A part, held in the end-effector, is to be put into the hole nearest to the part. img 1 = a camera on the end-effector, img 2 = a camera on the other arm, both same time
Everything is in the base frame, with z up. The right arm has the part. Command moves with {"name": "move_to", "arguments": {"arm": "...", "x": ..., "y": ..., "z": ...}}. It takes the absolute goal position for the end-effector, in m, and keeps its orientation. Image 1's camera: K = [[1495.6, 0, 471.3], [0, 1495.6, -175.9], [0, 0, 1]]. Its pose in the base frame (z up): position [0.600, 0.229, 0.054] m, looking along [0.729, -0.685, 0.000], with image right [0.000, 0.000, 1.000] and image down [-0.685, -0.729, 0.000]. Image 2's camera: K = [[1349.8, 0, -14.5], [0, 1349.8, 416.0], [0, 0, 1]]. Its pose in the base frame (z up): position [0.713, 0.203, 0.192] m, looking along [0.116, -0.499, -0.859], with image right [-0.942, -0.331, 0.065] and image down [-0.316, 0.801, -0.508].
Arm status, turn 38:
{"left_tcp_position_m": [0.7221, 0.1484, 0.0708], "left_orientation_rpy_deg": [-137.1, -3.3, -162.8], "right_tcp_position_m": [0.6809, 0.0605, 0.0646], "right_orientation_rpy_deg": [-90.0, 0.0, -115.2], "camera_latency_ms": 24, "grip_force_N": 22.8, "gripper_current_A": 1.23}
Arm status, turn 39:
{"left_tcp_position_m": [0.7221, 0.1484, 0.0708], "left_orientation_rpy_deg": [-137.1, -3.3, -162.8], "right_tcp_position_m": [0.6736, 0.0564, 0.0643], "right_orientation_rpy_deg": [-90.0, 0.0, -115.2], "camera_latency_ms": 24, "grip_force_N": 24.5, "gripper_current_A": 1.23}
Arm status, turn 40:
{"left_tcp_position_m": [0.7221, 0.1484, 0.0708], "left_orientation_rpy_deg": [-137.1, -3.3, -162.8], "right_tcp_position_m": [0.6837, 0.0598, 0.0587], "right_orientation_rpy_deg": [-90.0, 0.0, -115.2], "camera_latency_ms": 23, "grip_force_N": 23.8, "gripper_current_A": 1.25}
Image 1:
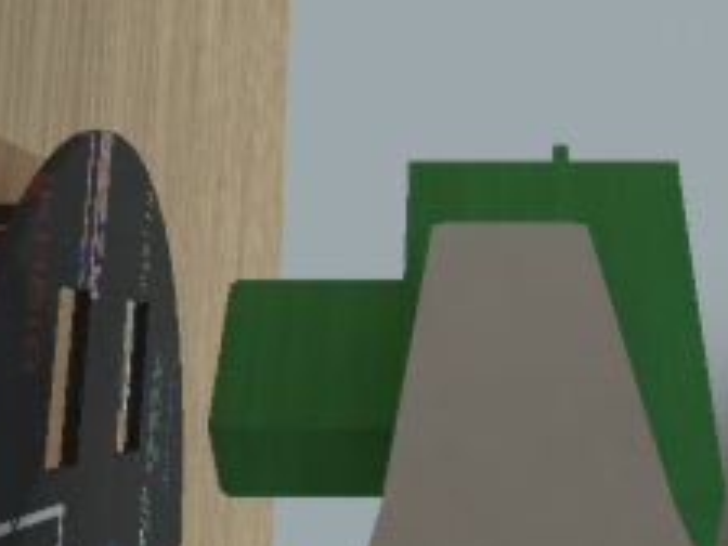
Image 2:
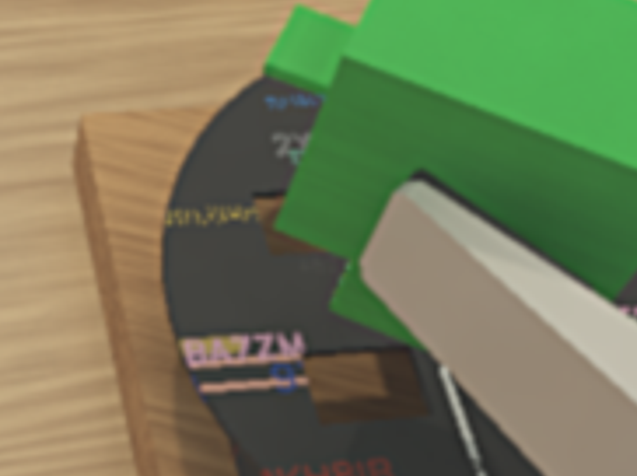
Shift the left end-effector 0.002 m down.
{"name": "move_to", "arguments": {"arm": "left", "x": 0.7221, "y": 0.1484, "z": 0.0688}}
